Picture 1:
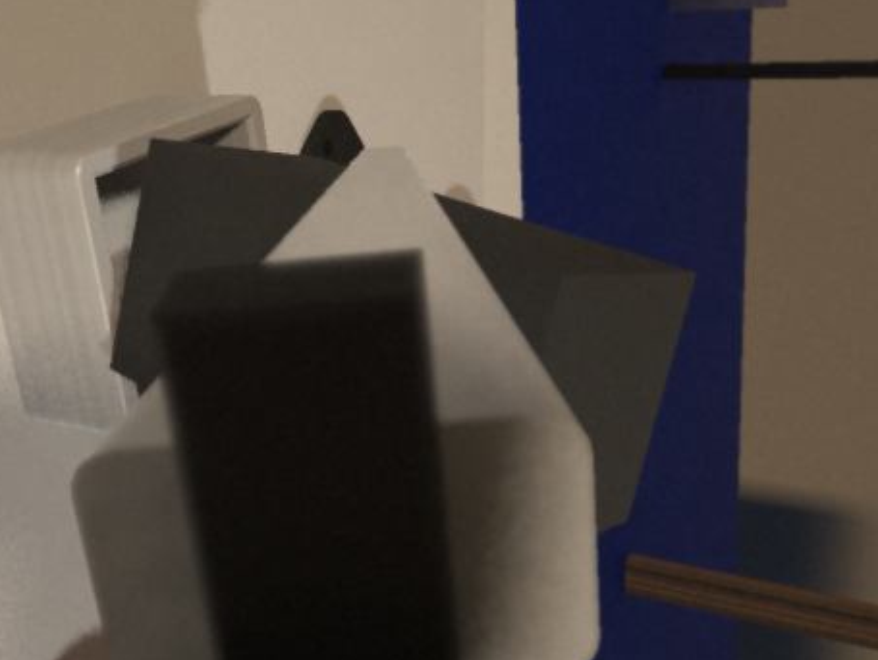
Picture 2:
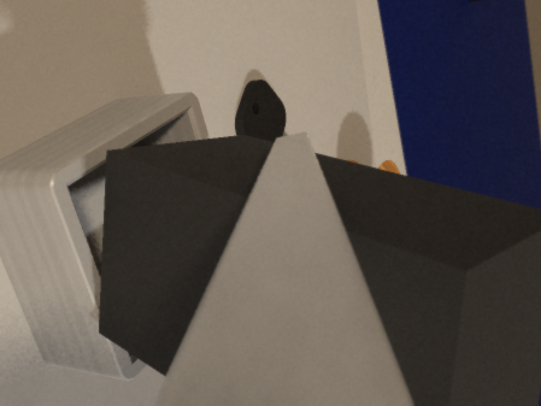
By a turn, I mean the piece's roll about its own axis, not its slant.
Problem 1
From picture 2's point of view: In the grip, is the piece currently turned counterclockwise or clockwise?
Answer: clockwise
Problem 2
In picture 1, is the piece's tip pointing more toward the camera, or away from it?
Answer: away
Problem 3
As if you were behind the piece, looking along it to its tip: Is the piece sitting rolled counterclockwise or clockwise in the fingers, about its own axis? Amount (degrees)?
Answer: 19 deg clockwise
